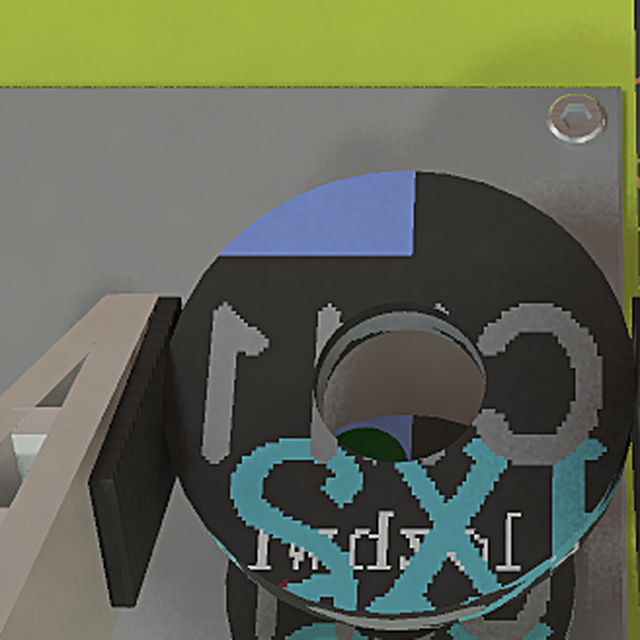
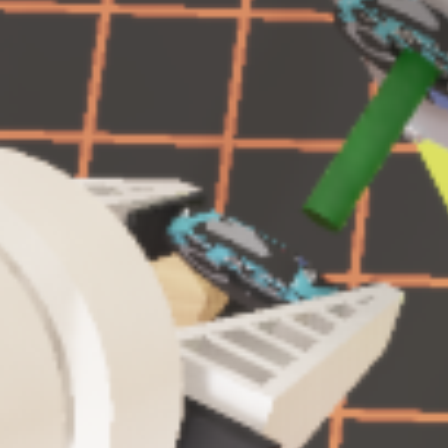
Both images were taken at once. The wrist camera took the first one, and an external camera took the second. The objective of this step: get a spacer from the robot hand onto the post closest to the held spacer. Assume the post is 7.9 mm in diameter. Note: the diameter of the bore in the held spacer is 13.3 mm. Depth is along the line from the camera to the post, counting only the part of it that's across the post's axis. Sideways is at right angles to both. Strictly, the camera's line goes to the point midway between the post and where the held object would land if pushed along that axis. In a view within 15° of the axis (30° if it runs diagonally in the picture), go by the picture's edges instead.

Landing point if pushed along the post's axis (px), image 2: (301, 213)
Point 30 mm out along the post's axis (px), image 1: (314, 332)
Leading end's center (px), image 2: (269, 263)
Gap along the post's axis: 11 mm
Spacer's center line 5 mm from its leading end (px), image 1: (400, 383)
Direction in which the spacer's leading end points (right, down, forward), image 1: [0.00, 0.38, 0.93]
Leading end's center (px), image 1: (405, 406)
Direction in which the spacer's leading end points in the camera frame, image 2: [0.47, -0.85, 0.25]
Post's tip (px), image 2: (320, 220)
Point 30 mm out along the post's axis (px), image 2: (234, 355)
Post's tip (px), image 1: (362, 470)
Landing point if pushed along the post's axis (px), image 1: (417, 452)
